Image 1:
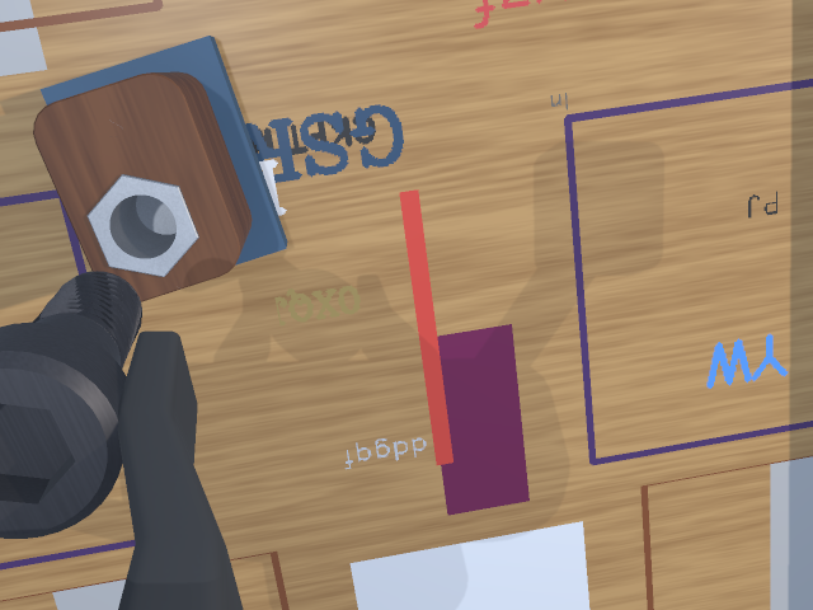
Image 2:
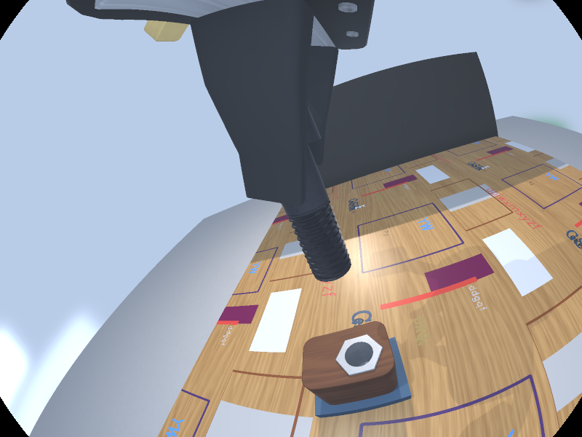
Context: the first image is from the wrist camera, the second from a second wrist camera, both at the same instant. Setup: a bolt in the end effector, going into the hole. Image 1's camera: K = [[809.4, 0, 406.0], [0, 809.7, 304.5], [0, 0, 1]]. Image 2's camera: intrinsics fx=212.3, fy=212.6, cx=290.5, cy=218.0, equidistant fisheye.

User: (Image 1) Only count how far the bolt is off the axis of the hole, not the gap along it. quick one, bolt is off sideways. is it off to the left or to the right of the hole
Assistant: to the right

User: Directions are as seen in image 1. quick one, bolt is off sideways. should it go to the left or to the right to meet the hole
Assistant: to the left

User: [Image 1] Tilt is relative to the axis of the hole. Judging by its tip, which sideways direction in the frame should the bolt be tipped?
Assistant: Right

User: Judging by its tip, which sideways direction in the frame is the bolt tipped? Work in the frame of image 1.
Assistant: Left

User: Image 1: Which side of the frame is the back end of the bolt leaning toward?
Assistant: Right

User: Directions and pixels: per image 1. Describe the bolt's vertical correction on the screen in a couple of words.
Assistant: Move it up
